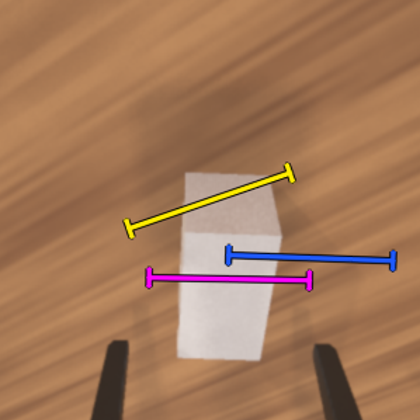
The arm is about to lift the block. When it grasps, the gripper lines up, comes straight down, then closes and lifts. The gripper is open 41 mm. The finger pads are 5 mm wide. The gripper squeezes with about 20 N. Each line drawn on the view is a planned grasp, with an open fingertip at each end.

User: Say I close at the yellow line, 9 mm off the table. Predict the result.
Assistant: It slips out as the fingers close.
